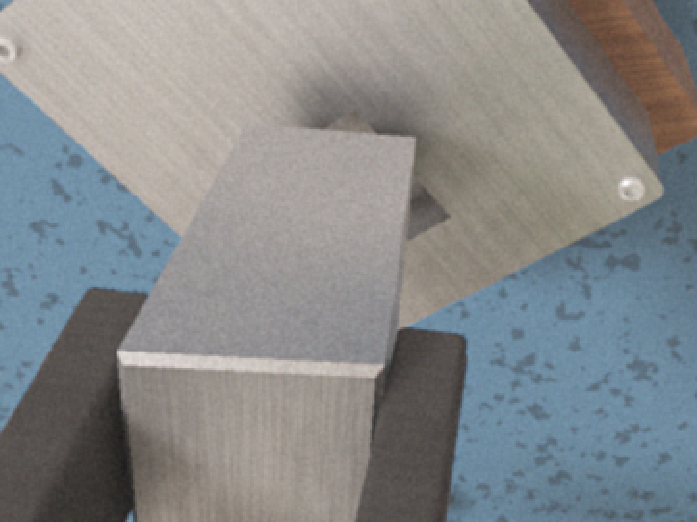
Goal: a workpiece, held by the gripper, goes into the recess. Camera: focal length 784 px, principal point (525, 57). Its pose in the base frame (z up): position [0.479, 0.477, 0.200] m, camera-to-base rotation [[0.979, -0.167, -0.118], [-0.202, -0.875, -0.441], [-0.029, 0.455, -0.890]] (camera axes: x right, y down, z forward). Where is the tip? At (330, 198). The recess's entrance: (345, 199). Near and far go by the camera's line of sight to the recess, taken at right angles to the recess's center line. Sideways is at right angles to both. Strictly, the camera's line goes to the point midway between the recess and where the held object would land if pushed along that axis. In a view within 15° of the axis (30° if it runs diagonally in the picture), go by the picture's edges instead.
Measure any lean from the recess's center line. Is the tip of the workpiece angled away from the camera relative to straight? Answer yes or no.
yes
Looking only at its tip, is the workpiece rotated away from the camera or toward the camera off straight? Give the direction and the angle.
Away from the camera, 6°
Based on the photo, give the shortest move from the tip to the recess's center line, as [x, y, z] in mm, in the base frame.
[-1.6, -7.5, 0.0]
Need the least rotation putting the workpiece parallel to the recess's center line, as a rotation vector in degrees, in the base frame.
[3, -6, 0]
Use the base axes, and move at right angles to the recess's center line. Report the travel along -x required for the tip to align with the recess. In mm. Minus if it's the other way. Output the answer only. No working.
1.6
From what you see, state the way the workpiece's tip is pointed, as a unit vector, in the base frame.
[-0.10, -0.05, -0.99]
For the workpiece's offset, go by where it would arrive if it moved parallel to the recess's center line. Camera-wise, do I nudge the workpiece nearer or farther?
farther
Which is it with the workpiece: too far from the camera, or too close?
Too close to the camera, 7.0 mm.
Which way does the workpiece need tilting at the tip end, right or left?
Right
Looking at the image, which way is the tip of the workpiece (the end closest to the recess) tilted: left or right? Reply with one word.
left
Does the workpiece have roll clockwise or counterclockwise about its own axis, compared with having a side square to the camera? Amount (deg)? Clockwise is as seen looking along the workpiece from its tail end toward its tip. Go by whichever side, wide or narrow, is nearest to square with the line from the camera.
12° counterclockwise
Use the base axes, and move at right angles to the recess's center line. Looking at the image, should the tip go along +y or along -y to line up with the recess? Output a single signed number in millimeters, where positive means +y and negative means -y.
-7.5
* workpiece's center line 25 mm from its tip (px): (304, 284)
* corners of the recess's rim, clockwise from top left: (238, 181), (354, 109), (451, 217), (337, 279)
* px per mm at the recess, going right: 4.9
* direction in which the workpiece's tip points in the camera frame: [-0.06, -0.39, 0.92]
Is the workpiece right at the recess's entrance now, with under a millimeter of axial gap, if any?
no
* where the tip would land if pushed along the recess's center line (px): (342, 169)
